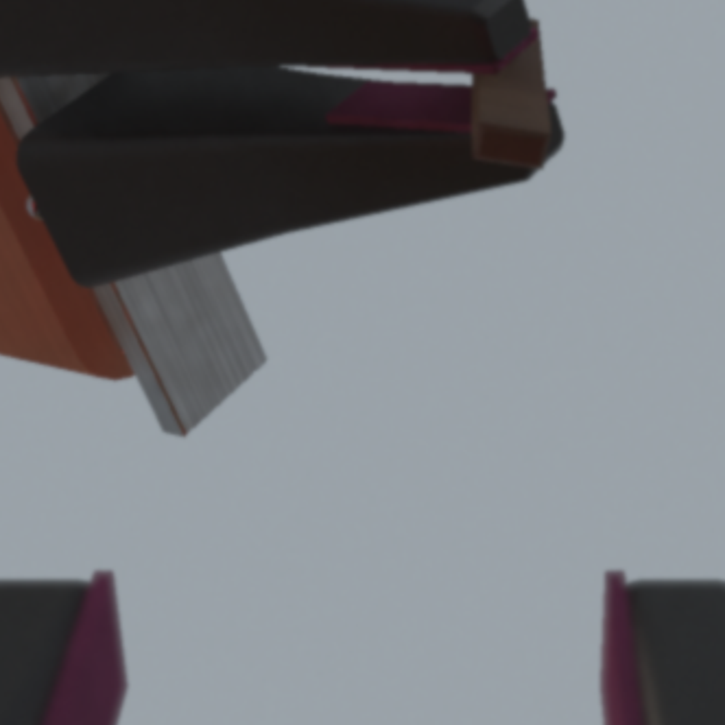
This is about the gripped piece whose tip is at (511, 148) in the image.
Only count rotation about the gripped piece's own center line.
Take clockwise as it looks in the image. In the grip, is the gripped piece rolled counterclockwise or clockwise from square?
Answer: Clockwise
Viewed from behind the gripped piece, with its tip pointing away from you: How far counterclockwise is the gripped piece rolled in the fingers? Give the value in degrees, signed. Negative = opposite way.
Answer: 27
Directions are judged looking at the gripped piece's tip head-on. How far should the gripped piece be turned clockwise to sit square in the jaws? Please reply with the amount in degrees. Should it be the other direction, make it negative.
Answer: -27
